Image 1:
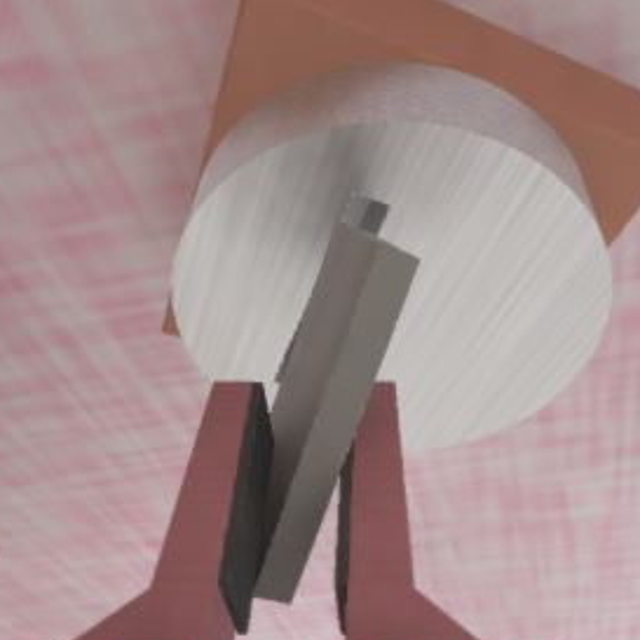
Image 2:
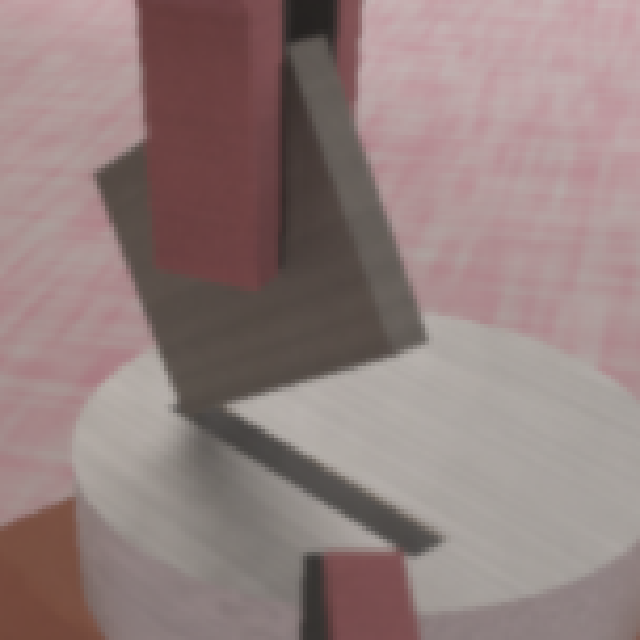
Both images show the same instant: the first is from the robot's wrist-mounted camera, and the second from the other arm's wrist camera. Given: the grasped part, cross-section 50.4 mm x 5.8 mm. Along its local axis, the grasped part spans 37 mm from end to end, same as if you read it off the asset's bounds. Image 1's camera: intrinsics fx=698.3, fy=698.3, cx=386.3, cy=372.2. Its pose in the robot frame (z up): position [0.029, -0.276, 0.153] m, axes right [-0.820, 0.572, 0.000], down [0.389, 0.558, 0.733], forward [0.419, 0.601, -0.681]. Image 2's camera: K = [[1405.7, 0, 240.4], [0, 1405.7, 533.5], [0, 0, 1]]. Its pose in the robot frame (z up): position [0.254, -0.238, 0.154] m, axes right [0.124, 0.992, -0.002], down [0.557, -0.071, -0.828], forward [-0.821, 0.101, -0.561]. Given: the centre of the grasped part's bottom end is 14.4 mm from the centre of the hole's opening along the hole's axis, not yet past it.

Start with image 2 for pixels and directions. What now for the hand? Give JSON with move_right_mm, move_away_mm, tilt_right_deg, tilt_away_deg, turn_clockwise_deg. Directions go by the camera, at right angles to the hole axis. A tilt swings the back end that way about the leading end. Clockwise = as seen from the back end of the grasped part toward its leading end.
{"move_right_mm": 0.8, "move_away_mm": 2.5, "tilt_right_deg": 21, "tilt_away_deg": -25, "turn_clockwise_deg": -2}
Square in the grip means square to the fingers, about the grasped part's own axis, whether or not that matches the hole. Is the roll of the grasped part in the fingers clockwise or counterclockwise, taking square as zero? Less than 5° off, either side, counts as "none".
clockwise
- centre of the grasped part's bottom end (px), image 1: [305, 360]
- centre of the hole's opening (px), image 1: [324, 305]
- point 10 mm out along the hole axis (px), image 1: [321, 342]
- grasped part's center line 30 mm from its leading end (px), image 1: [325, 418]
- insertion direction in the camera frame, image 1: [0.00, -0.73, 0.68]
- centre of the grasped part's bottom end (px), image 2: [293, 384]
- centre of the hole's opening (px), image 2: [297, 468]
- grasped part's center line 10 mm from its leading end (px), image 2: [267, 311]
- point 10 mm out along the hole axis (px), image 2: [299, 404]
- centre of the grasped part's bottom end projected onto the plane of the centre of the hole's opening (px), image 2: [291, 477]
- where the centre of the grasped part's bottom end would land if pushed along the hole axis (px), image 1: [311, 306]
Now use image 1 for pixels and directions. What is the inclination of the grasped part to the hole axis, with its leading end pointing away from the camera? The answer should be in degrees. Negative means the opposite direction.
+31.5
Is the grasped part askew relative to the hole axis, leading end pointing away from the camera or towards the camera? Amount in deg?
away, 31.5°
